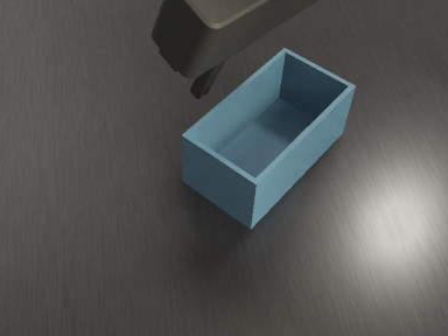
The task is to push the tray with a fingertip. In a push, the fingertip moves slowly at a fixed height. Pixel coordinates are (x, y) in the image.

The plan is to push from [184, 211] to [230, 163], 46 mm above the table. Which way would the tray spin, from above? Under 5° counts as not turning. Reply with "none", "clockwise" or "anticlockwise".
none
